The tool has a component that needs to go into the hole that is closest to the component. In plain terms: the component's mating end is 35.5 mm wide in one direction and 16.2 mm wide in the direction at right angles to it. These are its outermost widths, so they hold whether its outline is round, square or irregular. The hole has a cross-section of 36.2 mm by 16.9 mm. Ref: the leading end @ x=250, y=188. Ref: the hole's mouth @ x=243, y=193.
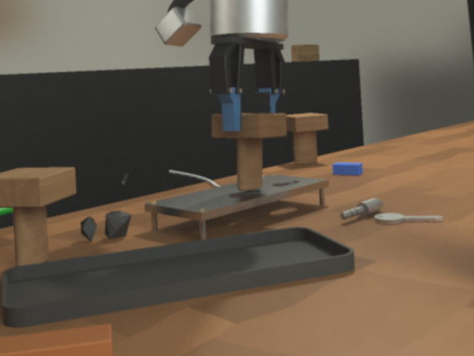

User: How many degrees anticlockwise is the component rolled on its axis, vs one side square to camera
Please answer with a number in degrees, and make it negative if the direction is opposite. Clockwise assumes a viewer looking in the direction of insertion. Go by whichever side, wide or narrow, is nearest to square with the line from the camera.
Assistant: -32

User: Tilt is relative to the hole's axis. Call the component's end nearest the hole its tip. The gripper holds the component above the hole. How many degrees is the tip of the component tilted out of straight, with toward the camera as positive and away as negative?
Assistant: +3°

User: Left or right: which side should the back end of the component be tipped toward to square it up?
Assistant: Left

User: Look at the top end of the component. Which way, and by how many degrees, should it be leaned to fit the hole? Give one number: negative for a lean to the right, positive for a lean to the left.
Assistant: +3°

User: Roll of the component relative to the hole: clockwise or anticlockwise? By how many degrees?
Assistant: 12° anticlockwise

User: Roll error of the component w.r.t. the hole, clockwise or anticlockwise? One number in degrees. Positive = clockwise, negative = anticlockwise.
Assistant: -12

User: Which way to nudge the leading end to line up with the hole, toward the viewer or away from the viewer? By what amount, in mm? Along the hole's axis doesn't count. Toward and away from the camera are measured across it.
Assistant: Unclear from this view: probably between 17.0 mm toward and 3.0 mm away. I'd look again from closer, or from another side.

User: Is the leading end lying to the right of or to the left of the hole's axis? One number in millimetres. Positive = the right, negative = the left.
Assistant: 6.7

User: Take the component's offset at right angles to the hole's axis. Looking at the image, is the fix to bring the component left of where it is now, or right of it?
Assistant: The fix is to bring it left.
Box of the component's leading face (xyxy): [238, 186, 261, 190]
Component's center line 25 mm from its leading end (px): x=249, y=161
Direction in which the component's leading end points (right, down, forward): [0.01, 1.00, -0.06]
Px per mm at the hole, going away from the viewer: 0.2
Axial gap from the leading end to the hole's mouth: 3.2 mm
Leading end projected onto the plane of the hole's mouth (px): x=250, y=192
